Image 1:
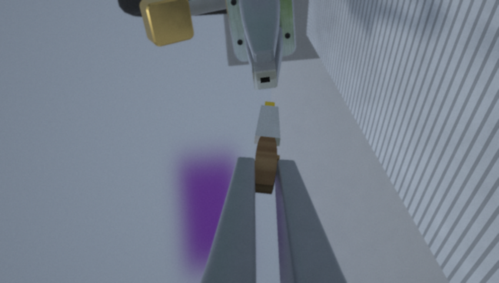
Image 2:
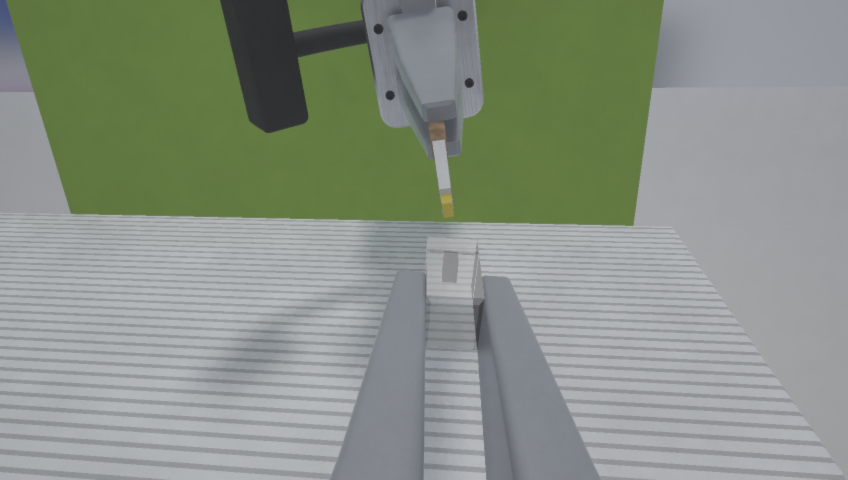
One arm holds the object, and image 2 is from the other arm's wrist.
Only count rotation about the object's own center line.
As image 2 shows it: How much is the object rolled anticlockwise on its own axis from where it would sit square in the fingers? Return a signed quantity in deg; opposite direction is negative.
0
